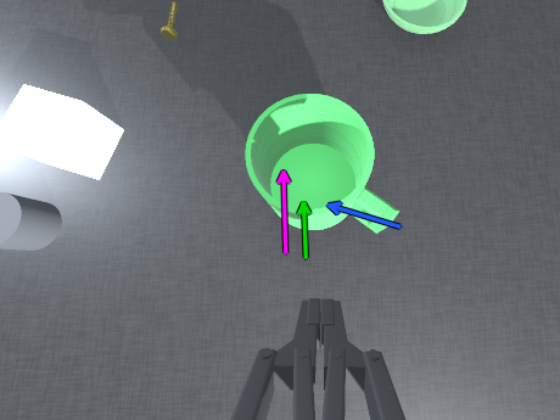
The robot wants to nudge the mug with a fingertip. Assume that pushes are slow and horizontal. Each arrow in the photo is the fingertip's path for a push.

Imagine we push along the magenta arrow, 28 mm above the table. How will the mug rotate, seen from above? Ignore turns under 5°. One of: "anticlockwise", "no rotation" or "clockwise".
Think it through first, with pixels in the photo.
The push goes from (285, 252) to (283, 172).
In the photo, it goes mostly up.
The center of mass is at (318, 177).
The push's line passes left of the center of mass.
Pushing up, left of the center of mass, turns it clockwise.
Answer: clockwise
